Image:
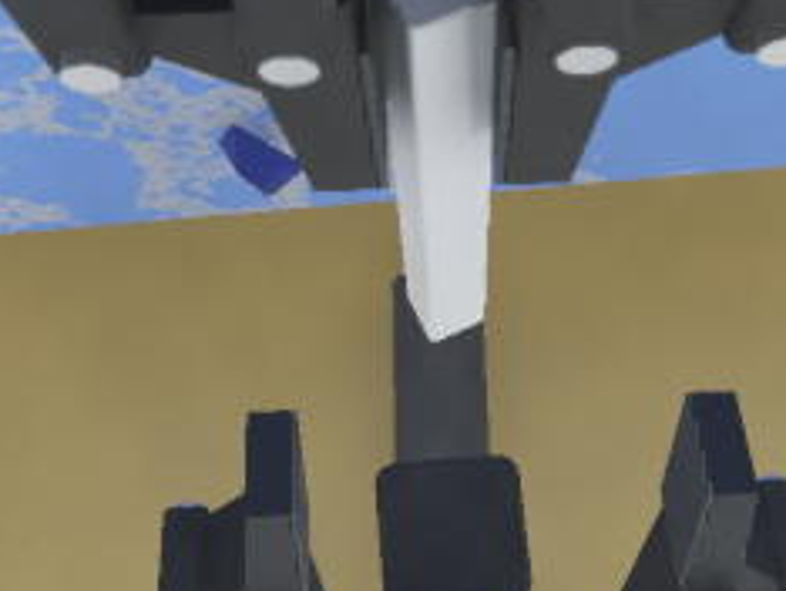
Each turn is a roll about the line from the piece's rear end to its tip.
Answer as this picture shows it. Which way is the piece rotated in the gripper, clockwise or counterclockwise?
counterclockwise
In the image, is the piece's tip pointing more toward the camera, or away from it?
away
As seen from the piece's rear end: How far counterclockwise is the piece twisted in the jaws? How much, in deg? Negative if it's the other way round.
23.5
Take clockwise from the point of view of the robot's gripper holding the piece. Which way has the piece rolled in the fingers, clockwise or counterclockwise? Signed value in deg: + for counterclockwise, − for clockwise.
23.5
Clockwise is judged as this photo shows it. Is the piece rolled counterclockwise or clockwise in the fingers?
counterclockwise
